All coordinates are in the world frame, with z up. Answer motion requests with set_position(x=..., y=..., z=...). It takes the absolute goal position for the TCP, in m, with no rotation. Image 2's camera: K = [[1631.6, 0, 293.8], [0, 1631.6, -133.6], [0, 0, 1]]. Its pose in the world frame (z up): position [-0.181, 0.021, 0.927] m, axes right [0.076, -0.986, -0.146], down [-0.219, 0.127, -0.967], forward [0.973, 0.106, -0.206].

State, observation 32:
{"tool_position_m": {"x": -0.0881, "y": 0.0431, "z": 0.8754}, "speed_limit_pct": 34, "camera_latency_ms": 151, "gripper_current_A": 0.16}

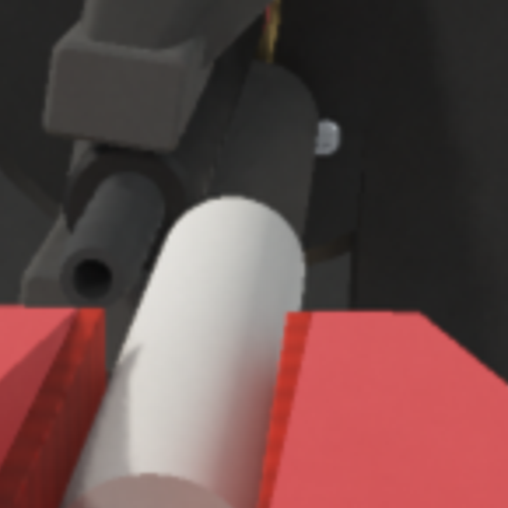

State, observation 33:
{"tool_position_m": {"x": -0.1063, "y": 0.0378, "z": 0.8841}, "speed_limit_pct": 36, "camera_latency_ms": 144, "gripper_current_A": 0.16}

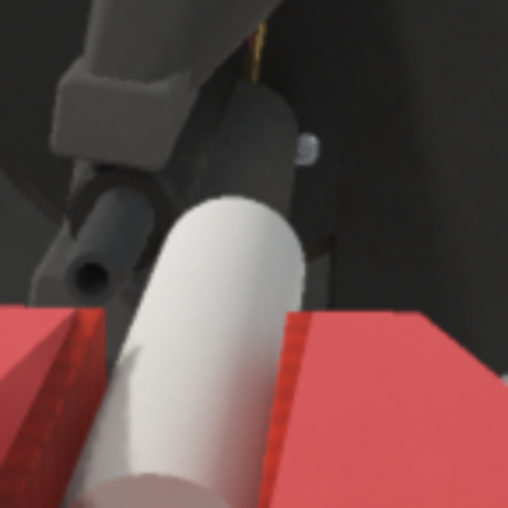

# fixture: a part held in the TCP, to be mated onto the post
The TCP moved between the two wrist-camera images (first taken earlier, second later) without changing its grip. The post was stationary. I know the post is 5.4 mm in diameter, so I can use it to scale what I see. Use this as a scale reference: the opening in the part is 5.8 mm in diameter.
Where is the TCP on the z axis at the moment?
0.8841

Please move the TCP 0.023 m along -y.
set_position(x=-0.1063, y=0.0148, z=0.8841)
